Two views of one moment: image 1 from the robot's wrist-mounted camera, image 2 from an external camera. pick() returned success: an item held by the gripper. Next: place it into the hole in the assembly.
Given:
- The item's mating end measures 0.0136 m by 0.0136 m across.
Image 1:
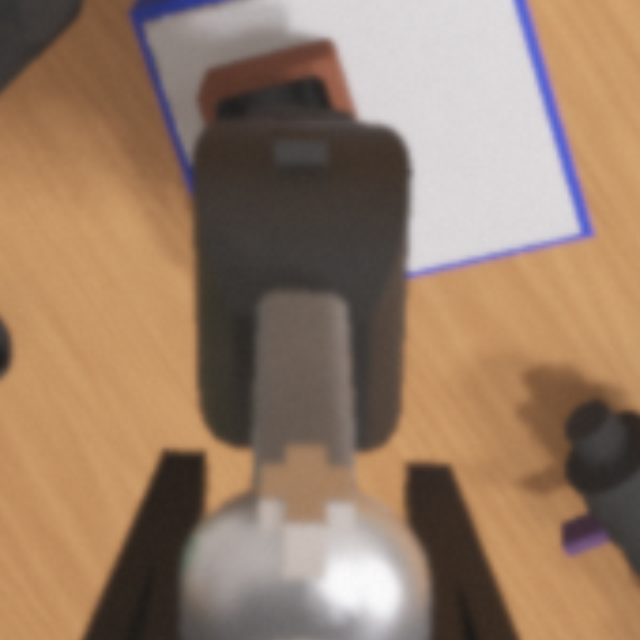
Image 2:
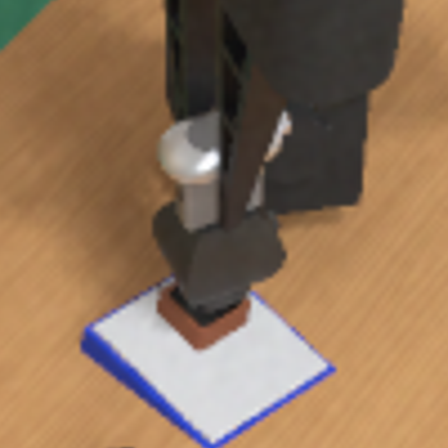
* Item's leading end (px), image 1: (299, 148)
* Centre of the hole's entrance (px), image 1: (283, 140)
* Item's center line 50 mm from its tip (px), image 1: (302, 496)
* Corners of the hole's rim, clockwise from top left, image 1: (213, 103), (320, 75), (353, 178), (246, 203)
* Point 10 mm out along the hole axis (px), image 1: (278, 176)
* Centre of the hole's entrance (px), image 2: (205, 298)
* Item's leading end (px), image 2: (217, 289)
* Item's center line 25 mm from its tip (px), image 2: (218, 235)
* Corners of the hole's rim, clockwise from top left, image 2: (167, 293), (207, 269), (242, 303), (203, 327)
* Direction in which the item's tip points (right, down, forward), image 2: [-0.01, 0.42, 0.91]
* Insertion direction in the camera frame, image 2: [-0.13, 0.51, 0.85]
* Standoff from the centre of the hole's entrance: 5.8 mm
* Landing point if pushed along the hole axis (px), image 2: (214, 303)
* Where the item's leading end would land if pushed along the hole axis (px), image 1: (301, 128)

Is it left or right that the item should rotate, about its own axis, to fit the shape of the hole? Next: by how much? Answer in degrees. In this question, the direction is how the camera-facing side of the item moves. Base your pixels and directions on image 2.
Right, 18 deg

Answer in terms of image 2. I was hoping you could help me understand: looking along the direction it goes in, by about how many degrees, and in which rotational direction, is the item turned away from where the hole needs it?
18° clockwise

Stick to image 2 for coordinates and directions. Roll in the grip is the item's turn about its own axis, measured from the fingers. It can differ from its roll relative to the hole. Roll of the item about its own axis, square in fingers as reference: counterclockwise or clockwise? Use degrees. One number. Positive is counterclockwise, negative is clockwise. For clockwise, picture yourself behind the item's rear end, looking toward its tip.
0

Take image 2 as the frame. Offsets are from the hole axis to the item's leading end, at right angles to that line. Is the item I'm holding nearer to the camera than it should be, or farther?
It's nearer than it should be.

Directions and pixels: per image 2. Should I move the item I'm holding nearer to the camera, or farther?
I should move it farther.

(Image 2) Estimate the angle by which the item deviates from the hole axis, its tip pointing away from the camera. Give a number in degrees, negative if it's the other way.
8

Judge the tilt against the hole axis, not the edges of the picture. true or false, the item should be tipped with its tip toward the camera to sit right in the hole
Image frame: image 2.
true

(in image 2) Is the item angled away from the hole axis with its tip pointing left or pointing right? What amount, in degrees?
Right, 6 deg

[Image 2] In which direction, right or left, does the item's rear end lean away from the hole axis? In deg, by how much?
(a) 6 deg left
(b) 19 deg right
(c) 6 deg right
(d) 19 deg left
a

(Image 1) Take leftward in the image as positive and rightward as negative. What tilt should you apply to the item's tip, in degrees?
-4°

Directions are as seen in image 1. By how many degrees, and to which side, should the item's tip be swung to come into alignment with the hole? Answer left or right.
4 degrees, right
